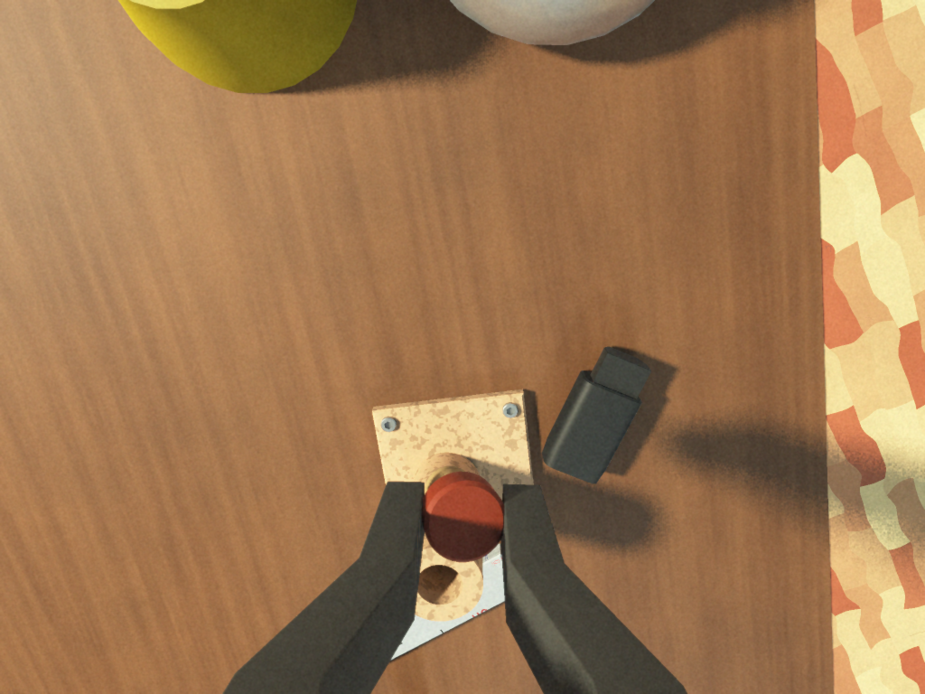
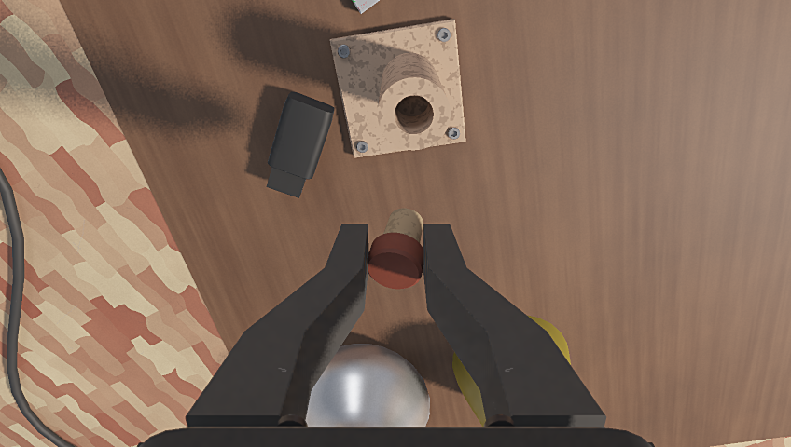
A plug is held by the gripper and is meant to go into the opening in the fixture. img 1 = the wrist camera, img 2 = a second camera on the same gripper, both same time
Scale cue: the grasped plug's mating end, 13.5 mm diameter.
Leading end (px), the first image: x=449, y=489
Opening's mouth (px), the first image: x=439, y=584
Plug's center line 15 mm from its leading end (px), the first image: x=458, y=507
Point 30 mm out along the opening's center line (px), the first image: x=433, y=662
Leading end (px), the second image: x=406, y=221
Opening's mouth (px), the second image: x=413, y=115
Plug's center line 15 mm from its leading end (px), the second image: x=398, y=249
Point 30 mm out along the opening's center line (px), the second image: x=417, y=141
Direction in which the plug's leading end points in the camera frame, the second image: [0.18, -0.64, 0.75]
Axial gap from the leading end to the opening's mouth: 0.010 m
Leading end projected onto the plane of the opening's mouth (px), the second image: x=405, y=210
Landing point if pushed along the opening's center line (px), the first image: x=450, y=471
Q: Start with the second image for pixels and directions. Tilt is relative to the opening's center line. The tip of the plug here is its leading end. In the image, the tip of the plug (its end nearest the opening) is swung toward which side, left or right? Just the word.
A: right
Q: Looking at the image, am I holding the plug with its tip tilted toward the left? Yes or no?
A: No
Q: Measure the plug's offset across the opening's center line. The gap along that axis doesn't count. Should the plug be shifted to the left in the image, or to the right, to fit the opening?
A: It should be shifted to the right.
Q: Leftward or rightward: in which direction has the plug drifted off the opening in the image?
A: Leftward
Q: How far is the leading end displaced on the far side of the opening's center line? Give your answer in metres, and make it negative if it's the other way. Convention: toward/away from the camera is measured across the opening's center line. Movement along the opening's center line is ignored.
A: 0.037
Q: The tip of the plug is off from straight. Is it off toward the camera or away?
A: toward
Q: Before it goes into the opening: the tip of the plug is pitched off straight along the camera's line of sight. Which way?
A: Toward the lens
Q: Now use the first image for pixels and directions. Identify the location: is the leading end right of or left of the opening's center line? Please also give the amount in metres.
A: 0.001 m right
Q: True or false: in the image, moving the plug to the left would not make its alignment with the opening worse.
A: True
